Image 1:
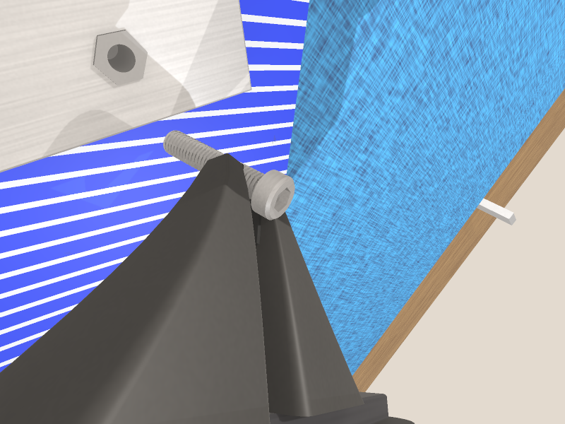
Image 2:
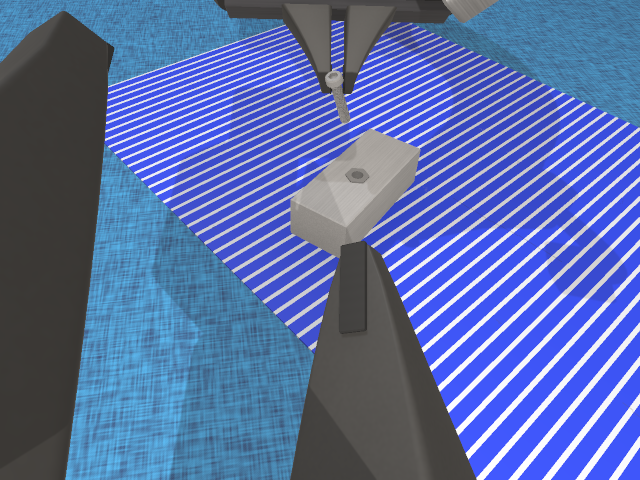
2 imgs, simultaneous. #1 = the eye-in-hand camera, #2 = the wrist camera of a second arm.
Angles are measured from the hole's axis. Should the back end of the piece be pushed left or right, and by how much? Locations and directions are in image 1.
Left, 18°
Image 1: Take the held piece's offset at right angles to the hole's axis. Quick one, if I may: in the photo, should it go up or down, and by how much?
Up, 12 mm
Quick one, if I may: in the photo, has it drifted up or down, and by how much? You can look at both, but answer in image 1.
Down, 12 mm
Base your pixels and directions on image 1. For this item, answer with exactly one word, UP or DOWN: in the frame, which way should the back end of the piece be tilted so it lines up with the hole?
UP
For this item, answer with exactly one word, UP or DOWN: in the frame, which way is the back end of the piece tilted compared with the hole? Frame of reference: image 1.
DOWN
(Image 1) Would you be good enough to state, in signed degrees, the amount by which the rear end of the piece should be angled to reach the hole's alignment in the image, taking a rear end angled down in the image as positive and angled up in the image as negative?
-6°
